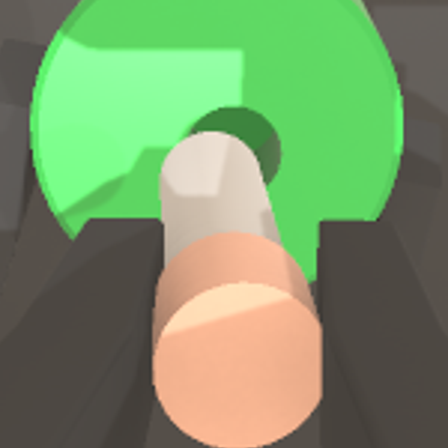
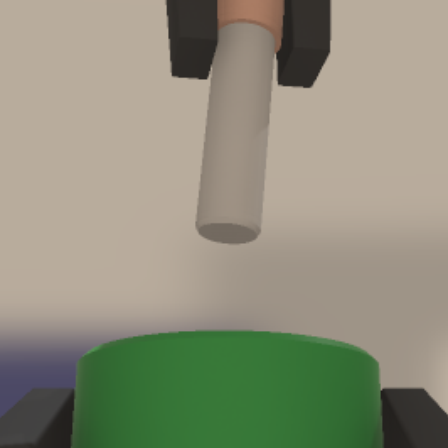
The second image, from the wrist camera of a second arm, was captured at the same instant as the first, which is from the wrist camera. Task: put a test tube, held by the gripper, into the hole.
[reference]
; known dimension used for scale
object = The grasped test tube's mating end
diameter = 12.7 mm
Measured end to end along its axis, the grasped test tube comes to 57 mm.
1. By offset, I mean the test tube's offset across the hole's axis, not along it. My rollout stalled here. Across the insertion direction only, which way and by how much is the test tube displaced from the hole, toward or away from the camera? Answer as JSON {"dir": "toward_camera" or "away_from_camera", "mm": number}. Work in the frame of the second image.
{"dir": "away_from_camera", "mm": 3.0}

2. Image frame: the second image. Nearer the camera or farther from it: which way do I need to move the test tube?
Nearer the camera.

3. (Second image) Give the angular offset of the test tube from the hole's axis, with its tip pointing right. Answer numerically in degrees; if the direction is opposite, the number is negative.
-4

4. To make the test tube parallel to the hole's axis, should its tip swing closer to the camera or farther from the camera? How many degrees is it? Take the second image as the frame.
0 degrees
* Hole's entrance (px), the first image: (233, 153)
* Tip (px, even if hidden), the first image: (210, 178)
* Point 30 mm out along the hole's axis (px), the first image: (230, 217)
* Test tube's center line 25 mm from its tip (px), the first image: (221, 244)
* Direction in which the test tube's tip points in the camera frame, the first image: [-0.12, -0.15, 0.98]
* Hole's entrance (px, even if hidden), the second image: (244, 359)
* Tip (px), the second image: (227, 233)
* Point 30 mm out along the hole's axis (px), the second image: (244, 203)
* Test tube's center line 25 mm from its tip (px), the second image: (238, 118)
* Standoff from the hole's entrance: 24.9 mm
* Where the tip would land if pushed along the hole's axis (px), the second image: (226, 362)
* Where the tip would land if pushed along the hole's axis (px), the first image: (214, 129)

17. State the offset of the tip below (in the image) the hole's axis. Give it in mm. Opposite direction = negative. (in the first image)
-3.5

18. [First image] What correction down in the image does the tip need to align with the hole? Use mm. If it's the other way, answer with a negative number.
+3.5

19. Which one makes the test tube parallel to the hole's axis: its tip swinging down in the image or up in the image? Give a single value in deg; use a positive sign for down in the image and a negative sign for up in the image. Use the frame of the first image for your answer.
0

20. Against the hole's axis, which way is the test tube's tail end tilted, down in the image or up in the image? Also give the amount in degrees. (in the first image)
0 degrees
